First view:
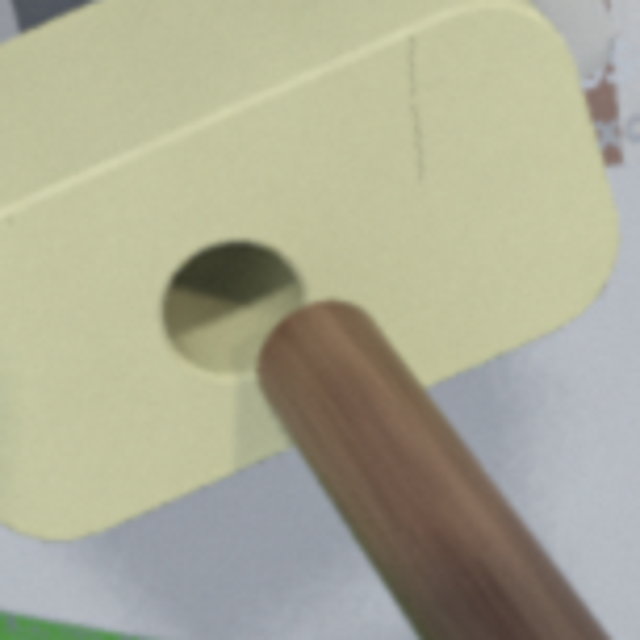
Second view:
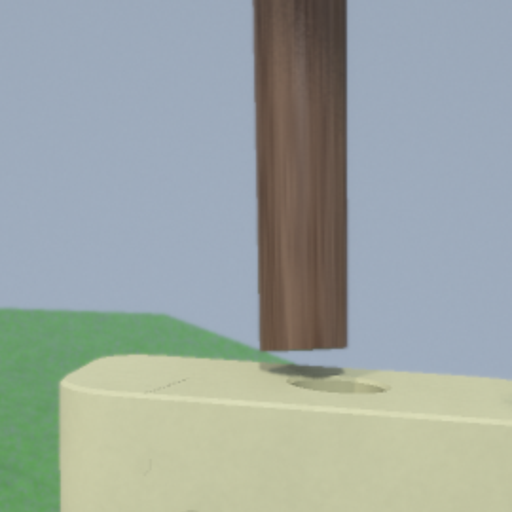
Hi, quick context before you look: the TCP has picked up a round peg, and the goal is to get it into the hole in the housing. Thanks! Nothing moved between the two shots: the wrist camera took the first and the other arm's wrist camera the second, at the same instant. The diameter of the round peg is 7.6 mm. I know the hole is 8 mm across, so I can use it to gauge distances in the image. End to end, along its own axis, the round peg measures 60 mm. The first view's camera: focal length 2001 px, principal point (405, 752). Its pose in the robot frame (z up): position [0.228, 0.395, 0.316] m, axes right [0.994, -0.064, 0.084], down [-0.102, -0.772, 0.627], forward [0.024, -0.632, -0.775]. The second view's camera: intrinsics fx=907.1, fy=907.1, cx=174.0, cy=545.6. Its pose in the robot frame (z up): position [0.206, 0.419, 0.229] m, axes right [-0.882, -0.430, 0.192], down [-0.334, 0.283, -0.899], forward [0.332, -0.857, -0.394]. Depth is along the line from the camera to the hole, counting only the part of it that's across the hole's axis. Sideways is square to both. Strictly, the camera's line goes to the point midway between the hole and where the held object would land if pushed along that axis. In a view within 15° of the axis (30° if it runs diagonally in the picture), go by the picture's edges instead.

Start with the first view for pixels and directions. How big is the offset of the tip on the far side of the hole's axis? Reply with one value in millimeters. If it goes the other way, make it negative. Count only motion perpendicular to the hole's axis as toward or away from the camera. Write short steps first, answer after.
The first view: tip at (319, 360), hole at (234, 312)
The second view: tip at (303, 349), hole at (338, 383)
Let g be the gap along the axis, d the offset away from the first view's camera, and s the offset to the right in the first view
s ≈ 3.2 mm
In the first view it looks 4.2 mm out along the axis: 0.45 g + 0.89 d - 0.03 s = 4.2
In the second view it looks 2.7 mm out along the axis: 0.99 g + 0.16 d = 2.7
Solving: g = 2.1 mm, d = 3.8 mm
Final answer: 3.8
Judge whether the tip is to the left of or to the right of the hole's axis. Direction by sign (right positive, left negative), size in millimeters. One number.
3.2
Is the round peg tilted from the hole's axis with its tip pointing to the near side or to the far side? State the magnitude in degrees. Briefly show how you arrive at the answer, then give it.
If it were straight, the round peg would be seen about 29° from end-on
It's seen about 38° from end-on
Its rear end leans 38 - 29 = 9° to the far side, so its tip points to the near side
Final answer: Near side, 9 deg
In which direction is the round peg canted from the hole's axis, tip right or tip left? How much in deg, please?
Left, 6 deg
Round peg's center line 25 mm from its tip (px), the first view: (506, 629)
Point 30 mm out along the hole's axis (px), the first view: (357, 601)
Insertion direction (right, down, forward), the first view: [-0.25, -0.59, 0.77]
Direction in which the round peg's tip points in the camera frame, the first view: [-0.38, -0.64, 0.66]
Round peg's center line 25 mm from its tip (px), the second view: (299, 37)
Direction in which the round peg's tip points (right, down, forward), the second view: [0.04, 0.98, 0.18]
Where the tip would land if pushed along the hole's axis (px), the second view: (301, 374)
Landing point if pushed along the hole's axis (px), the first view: (311, 343)
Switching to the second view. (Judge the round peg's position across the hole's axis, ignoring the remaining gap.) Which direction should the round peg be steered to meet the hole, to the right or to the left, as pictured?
It should be steered to the right.
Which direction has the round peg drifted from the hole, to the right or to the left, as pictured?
It has drifted to the left.
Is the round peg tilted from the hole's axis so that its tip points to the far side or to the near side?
Near side
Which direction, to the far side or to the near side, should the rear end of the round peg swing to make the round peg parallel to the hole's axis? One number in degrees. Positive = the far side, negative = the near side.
-9
